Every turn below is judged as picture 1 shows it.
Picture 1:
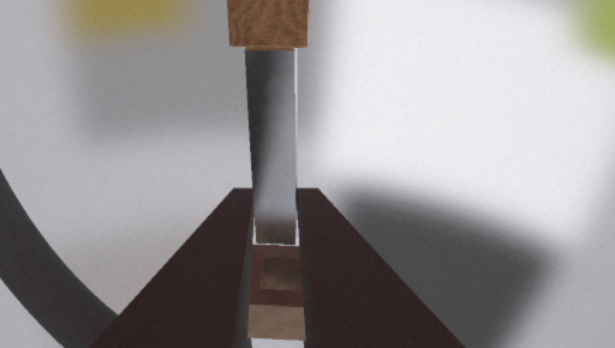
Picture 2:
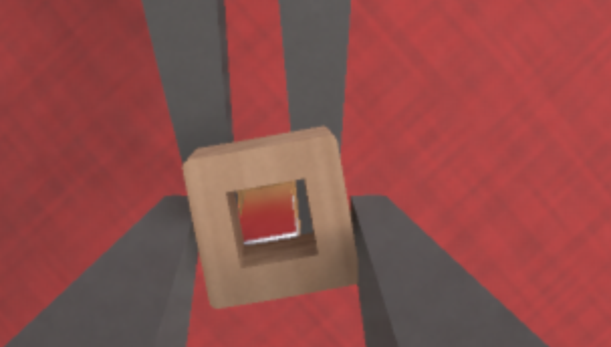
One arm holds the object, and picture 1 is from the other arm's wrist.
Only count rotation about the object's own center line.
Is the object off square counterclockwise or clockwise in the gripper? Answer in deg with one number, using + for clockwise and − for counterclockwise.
10

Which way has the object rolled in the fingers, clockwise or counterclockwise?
Clockwise
